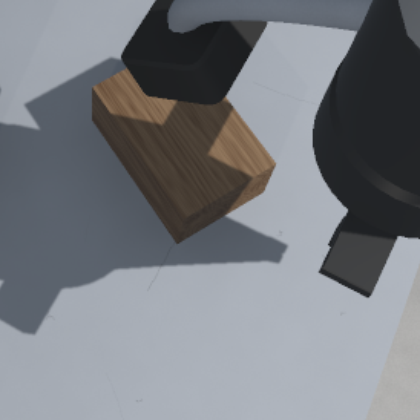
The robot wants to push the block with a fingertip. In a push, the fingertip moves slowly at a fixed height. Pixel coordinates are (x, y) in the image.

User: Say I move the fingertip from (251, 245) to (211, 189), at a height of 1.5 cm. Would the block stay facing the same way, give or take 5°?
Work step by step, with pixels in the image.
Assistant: In the image, it goes mostly up.
The center of mass is at (179, 140).
The push's line passes through the center of mass.
Pushing up, through the center of mass, slides it with almost no turn.
Answer: Yes.
